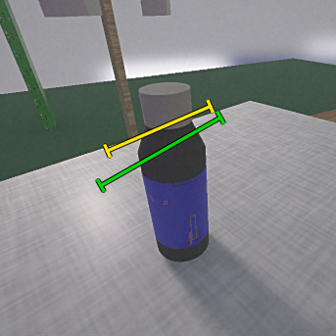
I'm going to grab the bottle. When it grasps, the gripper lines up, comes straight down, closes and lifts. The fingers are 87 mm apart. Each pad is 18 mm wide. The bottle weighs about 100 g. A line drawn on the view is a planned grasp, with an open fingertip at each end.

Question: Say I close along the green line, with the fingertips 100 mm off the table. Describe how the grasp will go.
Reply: A finger catches its edge, and pushes it aside.
